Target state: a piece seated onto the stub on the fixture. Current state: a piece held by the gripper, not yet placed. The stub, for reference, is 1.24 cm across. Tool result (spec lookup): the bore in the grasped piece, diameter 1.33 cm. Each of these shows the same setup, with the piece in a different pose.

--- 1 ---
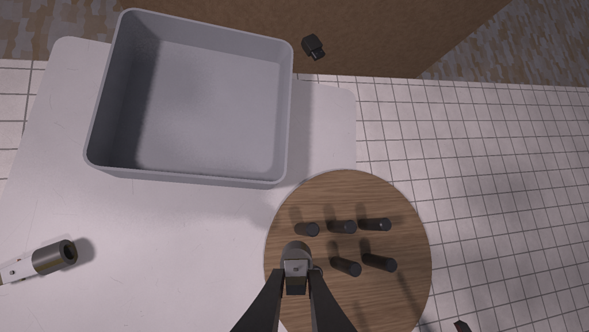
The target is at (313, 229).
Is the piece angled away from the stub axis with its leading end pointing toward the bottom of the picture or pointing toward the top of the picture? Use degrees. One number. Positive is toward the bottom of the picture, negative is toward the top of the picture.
-15.7
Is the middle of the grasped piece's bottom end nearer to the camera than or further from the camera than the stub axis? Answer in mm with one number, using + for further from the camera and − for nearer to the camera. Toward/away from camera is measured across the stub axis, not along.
-16.3
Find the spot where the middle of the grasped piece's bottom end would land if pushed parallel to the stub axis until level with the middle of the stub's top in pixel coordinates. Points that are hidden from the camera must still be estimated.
(289, 251)

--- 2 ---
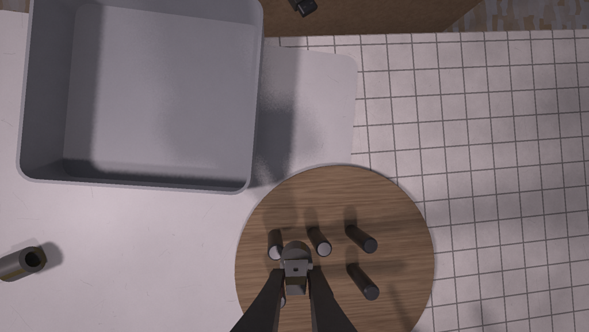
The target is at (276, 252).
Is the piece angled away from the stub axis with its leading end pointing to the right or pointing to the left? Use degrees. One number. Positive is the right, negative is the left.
6.5
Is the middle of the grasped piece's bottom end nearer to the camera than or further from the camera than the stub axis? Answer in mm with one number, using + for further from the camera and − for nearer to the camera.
4.7
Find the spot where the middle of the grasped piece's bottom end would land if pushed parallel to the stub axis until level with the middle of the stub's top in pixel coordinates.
(296, 254)

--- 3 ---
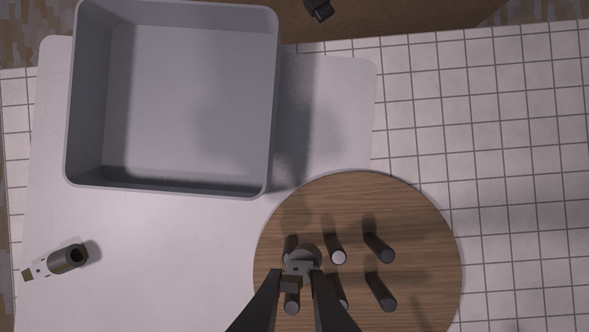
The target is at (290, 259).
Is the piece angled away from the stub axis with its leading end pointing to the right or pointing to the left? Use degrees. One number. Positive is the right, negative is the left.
13.4
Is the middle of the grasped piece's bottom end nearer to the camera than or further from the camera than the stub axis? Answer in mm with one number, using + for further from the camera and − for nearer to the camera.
-2.0
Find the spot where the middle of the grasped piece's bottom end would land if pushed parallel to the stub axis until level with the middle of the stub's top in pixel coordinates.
(307, 256)

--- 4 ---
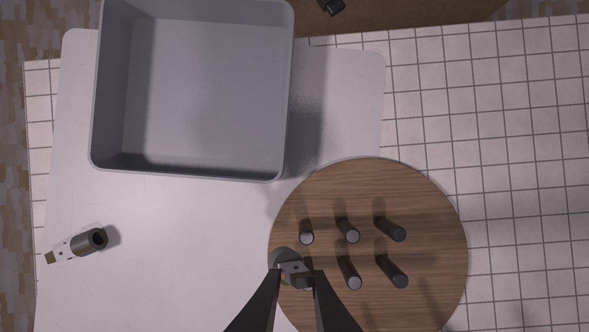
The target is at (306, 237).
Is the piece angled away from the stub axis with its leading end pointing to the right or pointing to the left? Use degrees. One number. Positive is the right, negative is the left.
-16.9
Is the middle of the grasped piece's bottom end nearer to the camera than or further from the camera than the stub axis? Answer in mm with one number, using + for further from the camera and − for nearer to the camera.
14.4
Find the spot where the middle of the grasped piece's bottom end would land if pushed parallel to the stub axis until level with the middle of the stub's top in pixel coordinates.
(283, 255)

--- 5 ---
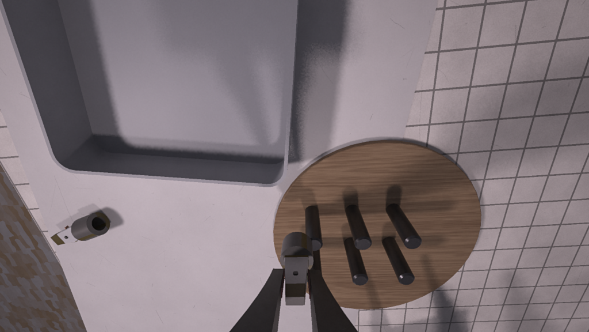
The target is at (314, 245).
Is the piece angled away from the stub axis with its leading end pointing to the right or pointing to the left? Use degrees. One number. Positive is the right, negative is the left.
0.4
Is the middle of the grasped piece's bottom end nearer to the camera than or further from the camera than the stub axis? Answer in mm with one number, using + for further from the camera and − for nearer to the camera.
-2.1
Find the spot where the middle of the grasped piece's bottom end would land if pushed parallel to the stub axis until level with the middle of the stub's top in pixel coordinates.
(297, 243)

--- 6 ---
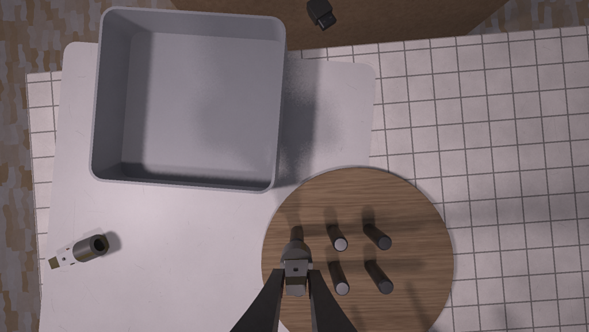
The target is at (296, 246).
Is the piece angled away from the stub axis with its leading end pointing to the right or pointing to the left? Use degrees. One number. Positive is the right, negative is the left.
0.0
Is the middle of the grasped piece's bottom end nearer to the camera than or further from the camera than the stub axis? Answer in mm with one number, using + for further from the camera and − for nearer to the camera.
0.0
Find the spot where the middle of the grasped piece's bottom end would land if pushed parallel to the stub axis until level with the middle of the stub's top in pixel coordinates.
(296, 246)

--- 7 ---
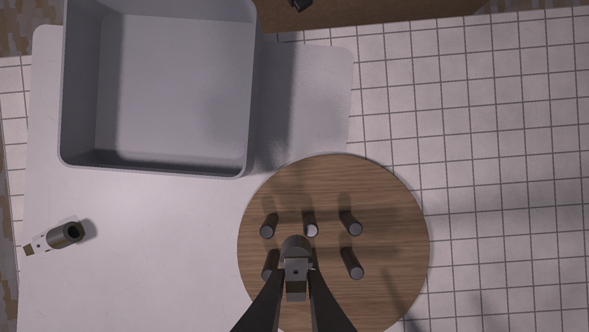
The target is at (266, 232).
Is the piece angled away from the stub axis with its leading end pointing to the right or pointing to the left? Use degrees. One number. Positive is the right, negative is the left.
-1.9
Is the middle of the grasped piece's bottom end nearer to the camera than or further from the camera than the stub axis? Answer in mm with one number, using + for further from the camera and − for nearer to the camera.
0.7
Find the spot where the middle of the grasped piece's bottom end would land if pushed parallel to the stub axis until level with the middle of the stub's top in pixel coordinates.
(296, 239)

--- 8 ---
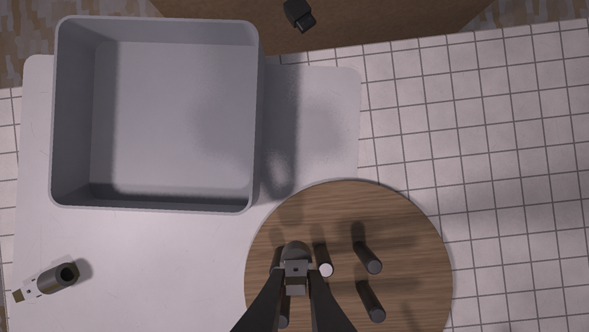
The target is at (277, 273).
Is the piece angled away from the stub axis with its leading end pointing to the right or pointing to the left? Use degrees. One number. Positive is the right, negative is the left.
0.0
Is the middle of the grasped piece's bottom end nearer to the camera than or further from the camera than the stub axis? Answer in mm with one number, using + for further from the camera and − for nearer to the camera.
-15.5
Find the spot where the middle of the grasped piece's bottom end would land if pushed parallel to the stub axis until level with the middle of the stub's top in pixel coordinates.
(296, 254)
